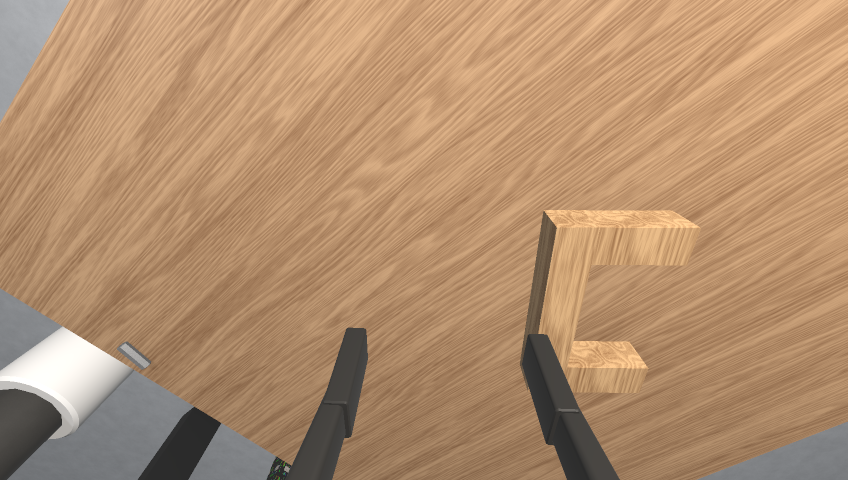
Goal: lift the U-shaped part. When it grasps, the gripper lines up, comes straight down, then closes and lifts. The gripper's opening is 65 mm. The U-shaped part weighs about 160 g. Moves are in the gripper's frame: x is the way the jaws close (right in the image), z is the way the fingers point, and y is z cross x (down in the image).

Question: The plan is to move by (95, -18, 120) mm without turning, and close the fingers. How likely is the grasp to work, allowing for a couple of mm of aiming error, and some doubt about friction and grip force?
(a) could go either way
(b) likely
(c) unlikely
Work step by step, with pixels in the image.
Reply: Open fingertips: (530, 206) and (624, 209)
Their height above the table: 18 mm
Way in: a finger hits the U-shaped part at (632, 228).
Answer: c

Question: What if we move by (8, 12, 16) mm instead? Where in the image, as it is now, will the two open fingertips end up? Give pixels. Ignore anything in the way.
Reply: (390, 339) and (528, 343)

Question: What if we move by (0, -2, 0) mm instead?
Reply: (367, 340) and (525, 346)

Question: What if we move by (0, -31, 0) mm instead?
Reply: (363, 281) and (537, 286)

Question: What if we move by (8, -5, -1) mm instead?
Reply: (387, 336) and (547, 342)

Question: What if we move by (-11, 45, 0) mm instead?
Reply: (348, 416) and (486, 421)

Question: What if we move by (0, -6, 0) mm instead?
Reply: (366, 332) and (526, 337)

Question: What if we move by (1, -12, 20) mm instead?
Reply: (375, 292) and (519, 297)

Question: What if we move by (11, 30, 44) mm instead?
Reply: (401, 331) and (517, 335)
